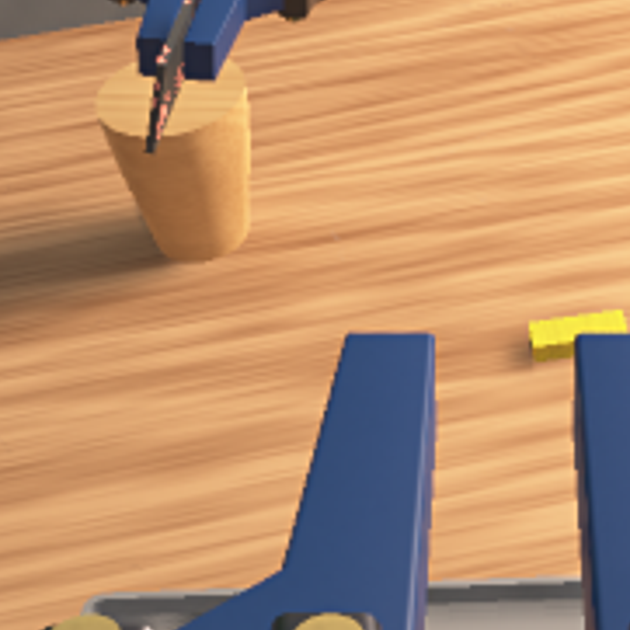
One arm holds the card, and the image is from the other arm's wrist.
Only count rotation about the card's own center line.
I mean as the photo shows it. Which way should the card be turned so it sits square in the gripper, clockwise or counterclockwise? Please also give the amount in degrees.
8.0° counterclockwise
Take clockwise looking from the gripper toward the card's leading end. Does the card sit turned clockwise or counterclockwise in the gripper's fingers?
counterclockwise
